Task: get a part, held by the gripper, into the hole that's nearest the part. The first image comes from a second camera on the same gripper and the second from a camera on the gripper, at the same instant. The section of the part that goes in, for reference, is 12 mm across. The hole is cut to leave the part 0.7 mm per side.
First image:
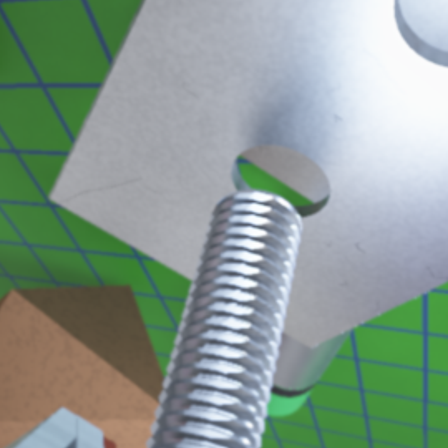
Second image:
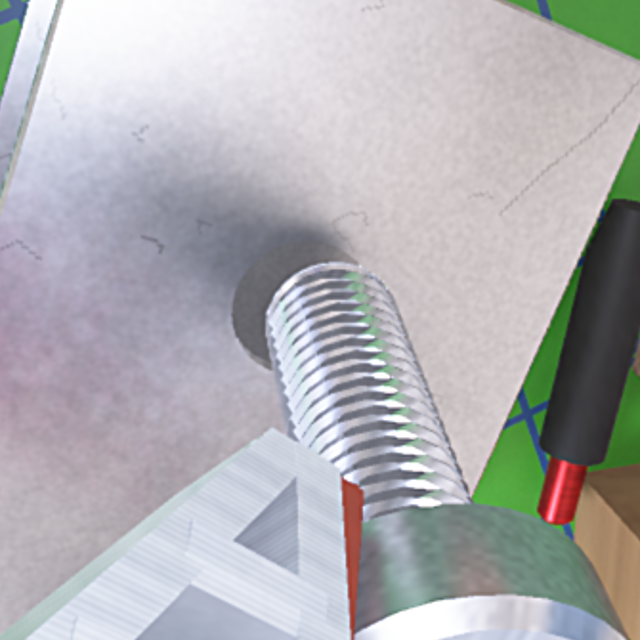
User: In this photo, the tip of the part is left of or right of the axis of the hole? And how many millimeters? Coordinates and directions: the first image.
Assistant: left, 1.1 mm

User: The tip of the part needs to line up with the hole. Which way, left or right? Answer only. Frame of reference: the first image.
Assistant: right

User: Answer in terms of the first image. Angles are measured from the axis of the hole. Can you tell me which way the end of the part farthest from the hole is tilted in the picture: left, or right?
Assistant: Right

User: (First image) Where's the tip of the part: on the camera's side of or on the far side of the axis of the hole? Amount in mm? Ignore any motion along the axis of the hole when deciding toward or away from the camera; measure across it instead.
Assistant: far side, 1.4 mm

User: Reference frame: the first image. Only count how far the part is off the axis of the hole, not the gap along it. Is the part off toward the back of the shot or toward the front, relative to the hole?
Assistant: Toward the back

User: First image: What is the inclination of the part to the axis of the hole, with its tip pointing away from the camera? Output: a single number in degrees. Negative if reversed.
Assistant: 7

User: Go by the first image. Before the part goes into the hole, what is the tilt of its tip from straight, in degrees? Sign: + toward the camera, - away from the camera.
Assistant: -7°

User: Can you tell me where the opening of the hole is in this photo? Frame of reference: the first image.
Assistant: (279,183)

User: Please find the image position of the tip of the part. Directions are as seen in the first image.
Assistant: (256,221)

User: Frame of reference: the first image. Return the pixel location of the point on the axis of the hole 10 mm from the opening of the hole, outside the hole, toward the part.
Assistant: (257,244)

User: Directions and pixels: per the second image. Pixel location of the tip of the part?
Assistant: (331,318)

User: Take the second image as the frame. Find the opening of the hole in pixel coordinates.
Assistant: (303,309)

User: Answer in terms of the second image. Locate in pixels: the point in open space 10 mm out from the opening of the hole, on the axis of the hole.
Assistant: (330,351)

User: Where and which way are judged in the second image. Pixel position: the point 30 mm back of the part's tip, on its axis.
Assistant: (393,531)

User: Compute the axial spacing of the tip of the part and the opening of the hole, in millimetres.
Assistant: 5.8 mm

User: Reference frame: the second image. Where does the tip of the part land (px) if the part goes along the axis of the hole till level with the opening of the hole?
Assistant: (316,295)

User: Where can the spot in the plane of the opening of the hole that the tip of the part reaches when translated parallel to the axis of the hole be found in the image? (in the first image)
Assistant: (269,187)

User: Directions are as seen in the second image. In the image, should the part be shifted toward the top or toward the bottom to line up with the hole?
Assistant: Toward the bottom

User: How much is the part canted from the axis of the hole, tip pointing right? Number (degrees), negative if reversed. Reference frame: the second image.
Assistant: 7

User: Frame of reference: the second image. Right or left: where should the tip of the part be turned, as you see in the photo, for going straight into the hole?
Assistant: left
